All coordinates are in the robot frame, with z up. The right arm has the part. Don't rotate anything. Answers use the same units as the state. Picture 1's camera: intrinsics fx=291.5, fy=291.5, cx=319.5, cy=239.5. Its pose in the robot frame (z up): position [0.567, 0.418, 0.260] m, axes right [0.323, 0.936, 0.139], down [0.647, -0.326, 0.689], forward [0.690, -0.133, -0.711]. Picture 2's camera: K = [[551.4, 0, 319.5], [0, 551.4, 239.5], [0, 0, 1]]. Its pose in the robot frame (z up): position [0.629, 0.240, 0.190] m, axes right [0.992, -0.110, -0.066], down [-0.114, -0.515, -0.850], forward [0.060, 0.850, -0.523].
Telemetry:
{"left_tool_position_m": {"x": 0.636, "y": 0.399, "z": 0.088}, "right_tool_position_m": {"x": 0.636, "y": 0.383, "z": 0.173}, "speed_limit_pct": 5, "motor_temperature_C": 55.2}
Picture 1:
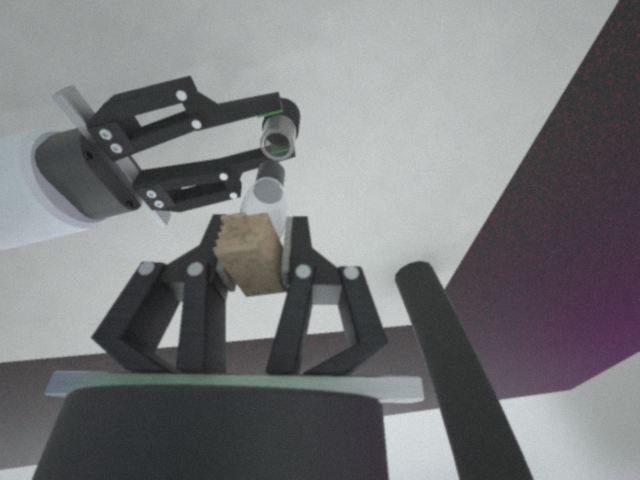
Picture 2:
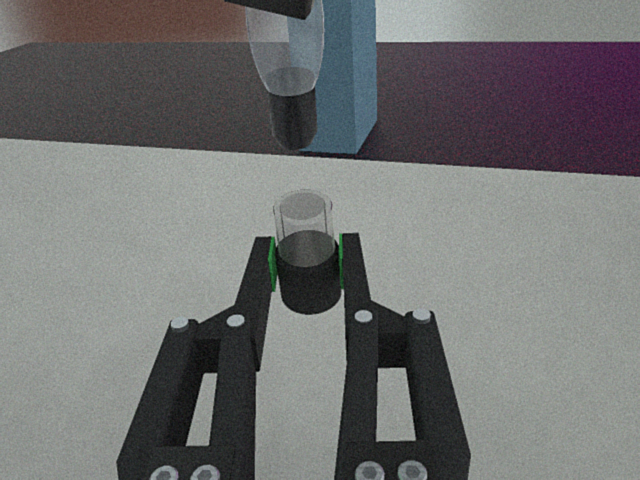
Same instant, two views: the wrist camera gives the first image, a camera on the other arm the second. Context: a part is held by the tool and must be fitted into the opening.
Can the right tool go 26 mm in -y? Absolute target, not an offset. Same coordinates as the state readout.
{"x": 0.636, "y": 0.357, "z": 0.173}

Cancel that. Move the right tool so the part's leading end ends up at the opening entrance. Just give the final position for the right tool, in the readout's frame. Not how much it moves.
{"x": 0.636, "y": 0.386, "z": 0.151}
